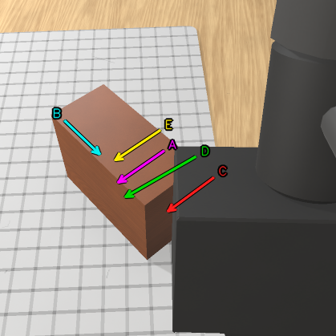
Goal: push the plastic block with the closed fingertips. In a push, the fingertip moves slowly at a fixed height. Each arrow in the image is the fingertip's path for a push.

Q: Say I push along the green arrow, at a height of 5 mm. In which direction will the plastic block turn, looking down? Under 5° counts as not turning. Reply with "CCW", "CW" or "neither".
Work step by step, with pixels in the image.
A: The push goes from [195, 157] to [125, 196].
In the image, it goes mostly left.
The center of mass is at [125, 171]. Projected to the push's height, it's at [127, 195].
The push's line passes through the center of mass.
Pushing left, through the center of mass, slides it with almost no turn.
Answer: neither
